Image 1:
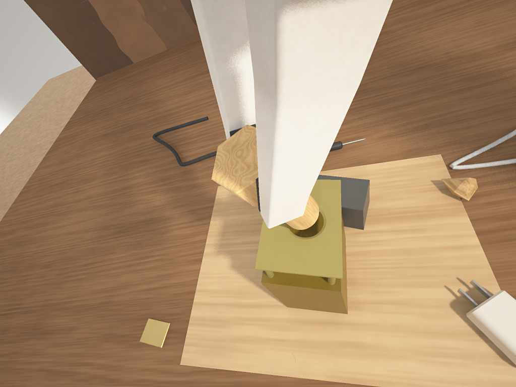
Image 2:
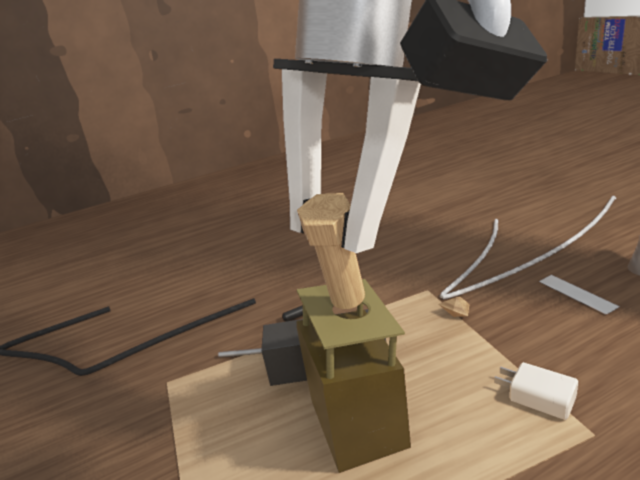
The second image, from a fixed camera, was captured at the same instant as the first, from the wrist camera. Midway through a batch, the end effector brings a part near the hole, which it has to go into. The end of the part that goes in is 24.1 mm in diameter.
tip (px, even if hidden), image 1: [302, 213]
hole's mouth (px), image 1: [305, 220]
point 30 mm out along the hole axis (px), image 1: [302, 197]
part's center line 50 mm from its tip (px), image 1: [270, 183]
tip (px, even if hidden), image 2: [348, 297]
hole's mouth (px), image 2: [350, 307]
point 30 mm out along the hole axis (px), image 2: [351, 270]
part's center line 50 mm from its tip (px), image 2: [333, 244]
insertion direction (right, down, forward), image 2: [0.01, 0.91, 0.42]
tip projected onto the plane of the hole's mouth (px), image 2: [347, 307]
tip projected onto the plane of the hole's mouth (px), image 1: [303, 218]
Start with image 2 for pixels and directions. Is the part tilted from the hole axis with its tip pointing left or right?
right
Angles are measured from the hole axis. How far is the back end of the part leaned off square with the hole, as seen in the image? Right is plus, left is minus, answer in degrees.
-11°
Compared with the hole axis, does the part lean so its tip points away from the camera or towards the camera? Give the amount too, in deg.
away, 16°
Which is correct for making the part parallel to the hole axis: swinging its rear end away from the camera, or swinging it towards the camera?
away
